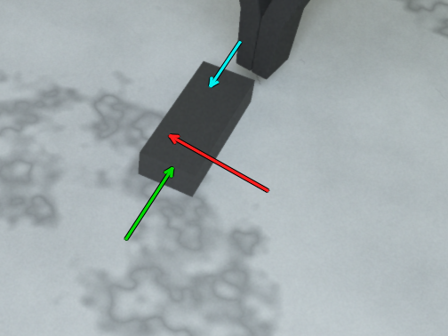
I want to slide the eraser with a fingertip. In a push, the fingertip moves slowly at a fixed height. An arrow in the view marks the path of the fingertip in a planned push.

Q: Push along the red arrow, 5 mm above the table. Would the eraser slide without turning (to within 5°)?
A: No
